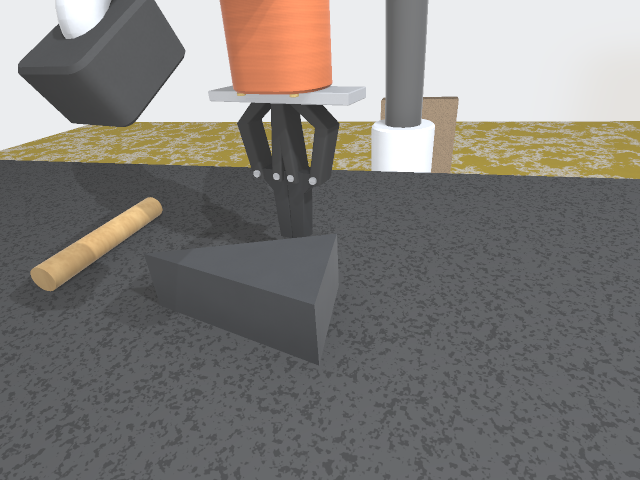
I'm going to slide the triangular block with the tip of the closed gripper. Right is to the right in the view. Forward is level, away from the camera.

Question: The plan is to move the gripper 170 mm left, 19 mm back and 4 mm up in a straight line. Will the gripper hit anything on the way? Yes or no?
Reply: No
